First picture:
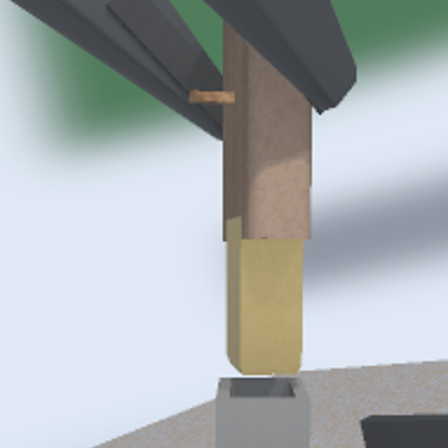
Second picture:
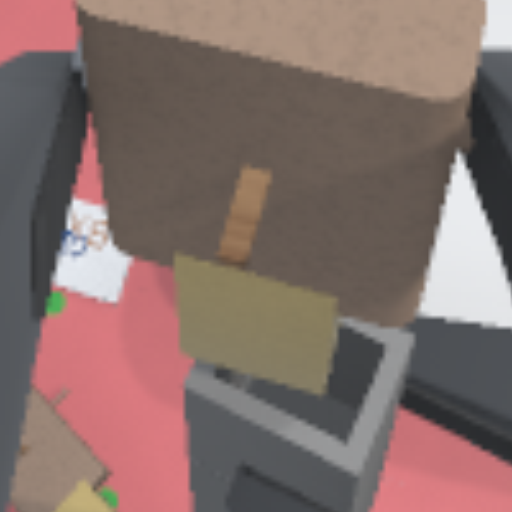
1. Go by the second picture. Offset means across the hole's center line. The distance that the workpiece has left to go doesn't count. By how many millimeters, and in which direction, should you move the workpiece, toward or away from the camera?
1.4 mm toward the camera
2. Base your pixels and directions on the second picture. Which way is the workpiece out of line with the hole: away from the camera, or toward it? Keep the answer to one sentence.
It is out of line away from the camera.
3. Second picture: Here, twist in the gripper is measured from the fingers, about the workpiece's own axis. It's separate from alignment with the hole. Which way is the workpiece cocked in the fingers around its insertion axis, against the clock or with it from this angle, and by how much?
With the clock, 16°
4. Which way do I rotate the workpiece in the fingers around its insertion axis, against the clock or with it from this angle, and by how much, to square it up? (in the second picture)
Against the clock, 16°
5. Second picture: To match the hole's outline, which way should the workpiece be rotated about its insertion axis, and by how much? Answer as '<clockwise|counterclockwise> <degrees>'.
clockwise 10
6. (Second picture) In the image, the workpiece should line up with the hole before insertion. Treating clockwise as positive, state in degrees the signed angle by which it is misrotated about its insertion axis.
-10°
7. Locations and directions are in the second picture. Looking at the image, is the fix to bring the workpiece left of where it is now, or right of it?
The fix is to bring it right.
